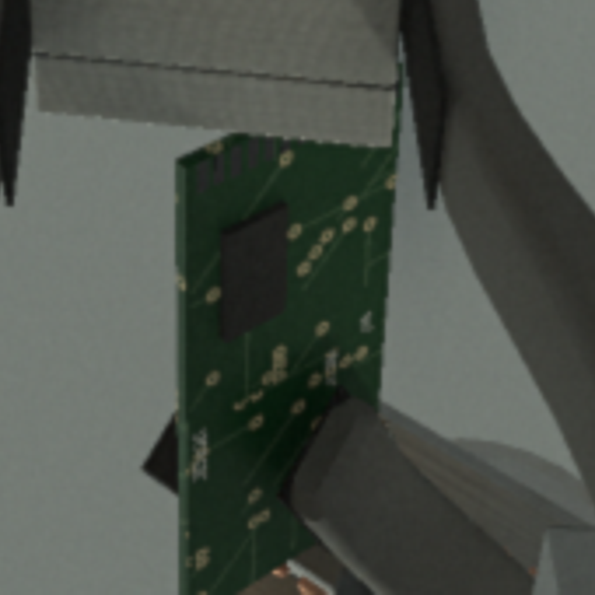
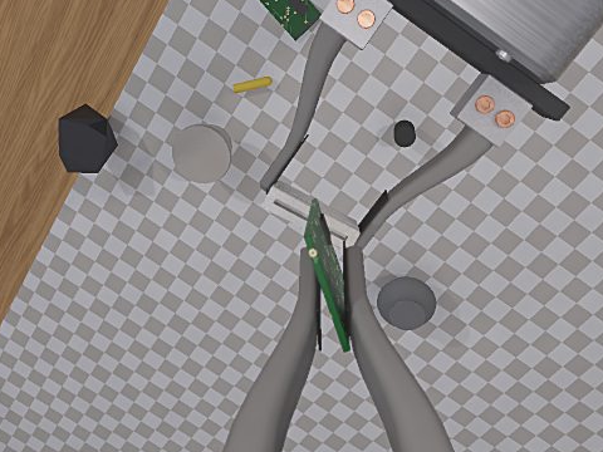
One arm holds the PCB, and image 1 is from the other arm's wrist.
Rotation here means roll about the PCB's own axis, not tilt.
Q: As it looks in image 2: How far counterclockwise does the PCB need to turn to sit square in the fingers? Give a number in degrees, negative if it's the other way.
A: -17.0
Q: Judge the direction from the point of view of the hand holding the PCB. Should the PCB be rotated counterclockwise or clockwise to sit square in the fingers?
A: clockwise
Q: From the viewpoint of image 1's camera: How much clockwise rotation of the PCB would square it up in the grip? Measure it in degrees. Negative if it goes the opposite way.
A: -17.0
